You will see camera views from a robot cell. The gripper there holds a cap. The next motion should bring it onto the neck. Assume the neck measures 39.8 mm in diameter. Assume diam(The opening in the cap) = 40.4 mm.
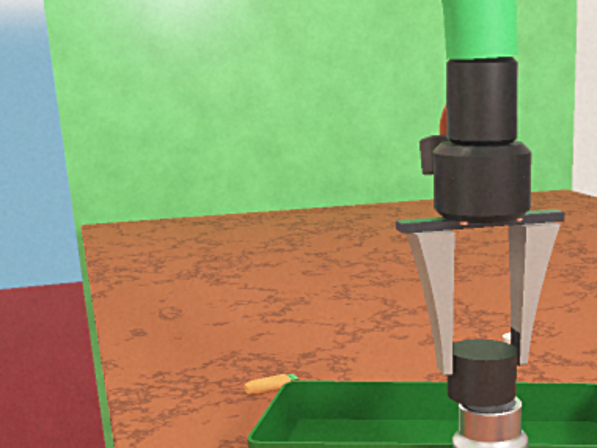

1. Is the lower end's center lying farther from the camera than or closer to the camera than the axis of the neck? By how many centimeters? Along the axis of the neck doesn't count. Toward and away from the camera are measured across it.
Unclear from this view: probably between 0.20 cm closer and 0.90 cm farther. A closer look or another angle would help.
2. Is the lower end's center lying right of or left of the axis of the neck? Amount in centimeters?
0.57 cm left
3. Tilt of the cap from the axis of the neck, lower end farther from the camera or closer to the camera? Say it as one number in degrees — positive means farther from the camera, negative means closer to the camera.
-1
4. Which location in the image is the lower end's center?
(481, 394)
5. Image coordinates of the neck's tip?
(490, 402)
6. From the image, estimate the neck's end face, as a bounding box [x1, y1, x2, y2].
[460, 391, 520, 414]
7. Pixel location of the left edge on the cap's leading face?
(446, 393)
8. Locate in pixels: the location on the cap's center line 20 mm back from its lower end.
(482, 364)
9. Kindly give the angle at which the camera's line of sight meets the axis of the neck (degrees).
68
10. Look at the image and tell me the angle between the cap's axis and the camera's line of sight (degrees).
69
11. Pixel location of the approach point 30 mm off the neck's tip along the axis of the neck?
(490, 357)
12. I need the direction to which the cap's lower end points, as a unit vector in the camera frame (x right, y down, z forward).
[-0.03, 0.96, 0.28]
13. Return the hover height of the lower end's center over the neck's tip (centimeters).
0.50
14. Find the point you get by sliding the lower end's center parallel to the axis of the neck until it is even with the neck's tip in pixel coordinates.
(481, 401)
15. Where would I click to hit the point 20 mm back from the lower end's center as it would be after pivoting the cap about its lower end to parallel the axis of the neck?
(481, 364)
